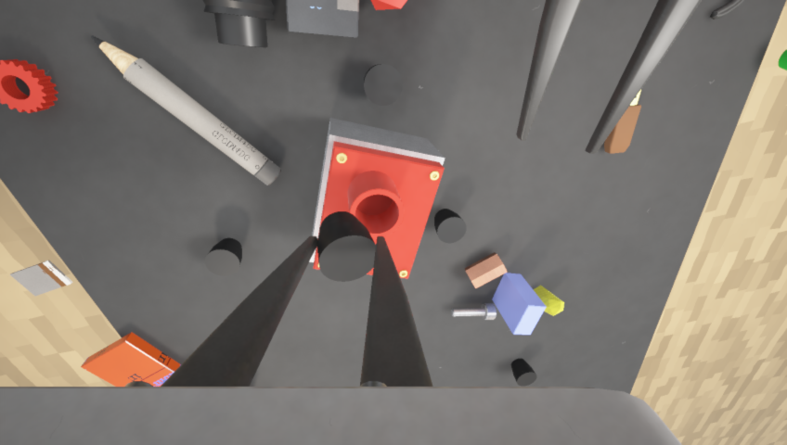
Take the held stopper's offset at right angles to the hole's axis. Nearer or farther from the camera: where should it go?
farther
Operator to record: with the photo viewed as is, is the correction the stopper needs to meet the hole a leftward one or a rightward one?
Rightward
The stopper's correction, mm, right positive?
19.7 mm
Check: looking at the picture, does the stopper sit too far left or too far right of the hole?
Too far left
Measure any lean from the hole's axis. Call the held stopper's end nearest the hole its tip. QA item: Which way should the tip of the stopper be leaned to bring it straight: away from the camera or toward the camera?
The tip should be leaned 8° away from the camera.
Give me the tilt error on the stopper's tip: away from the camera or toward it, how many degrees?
Toward the camera, 8°
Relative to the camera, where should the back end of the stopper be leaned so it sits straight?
Toward the camera
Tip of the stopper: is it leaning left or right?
Left.
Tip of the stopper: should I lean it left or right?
Right.
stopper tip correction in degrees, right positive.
8
